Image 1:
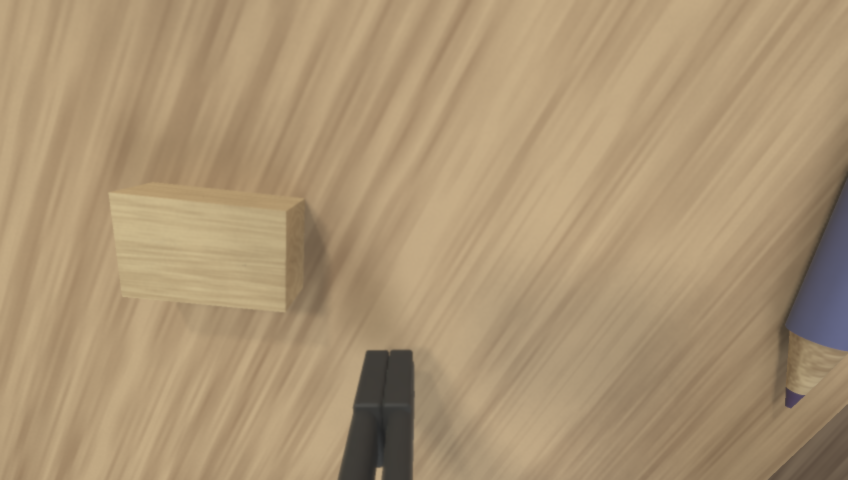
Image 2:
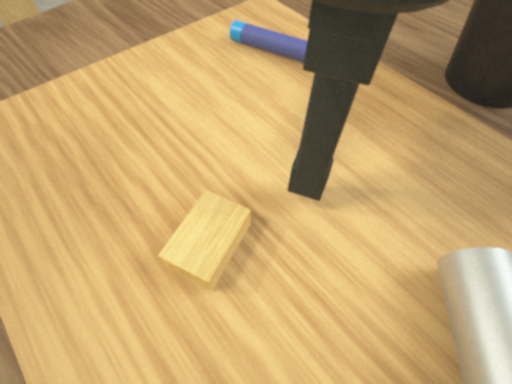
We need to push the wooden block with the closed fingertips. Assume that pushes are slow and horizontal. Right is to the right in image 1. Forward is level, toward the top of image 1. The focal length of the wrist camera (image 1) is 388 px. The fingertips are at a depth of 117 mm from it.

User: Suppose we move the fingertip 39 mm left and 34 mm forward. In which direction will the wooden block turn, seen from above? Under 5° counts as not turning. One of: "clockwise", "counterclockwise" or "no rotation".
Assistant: no rotation

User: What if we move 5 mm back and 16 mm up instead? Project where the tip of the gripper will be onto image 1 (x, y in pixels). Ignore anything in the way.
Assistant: (386, 428)
